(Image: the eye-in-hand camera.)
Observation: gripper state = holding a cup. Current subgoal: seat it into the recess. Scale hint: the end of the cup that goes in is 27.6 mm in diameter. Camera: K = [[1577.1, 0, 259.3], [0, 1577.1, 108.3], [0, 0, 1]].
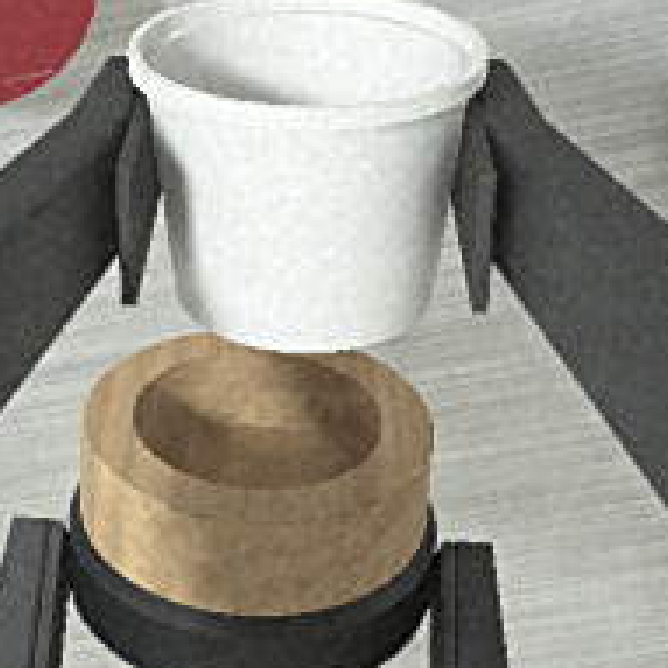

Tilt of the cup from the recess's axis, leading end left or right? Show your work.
Leading end at (304, 286)
20 mm back along its center line: (306, 113)
If it were straight, that would be at (314, 113)
The difference has a component of 7.9 px left
At about 9.74 px/mm, that's 7.9 / 9.74 = 0.8 mm
Its rear end leans asin(0.8 / 20) = 2° that way, so its leading end points right
Answer: Right
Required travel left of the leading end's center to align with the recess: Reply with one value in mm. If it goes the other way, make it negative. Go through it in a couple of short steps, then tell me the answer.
Leading end at (304, 286), recess at (258, 415)
Gap along the axis ≈ 22.3 mm
Pushed straight in, it lands at (293, 461)
Its miss has a component of 38.0 px right
Scale that way ≈ 8.67 px/mm
Offset = 38.0 / 8.67 = 4.4 mm
Answer: 4.4
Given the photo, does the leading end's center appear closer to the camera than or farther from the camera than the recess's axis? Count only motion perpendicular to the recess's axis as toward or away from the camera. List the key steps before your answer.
Leading end at (304, 286), recess at (258, 415)
Gap along the axis ≈ 22.3 mm
Pushed straight in, it lands at (293, 461)
Its miss has a component of 44.5 px closer to the camera
Scale that way ≈ 4.89 px/mm
Offset = 44.5 / 4.89 = 9.1 mm
Answer: Closer
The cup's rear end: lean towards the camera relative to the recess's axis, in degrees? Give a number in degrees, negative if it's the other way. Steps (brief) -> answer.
If it were straight, the cup would be seen about 62° from end-on
It's seen about 62° from end-on
Its rear end leans 62 - 62 = 0°
Answer: 0
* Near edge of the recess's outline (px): (252, 489)
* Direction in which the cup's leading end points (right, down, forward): [0.00, 0.93, 0.37]
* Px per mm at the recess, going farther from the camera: 4.7
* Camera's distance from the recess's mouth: 19.0 cm
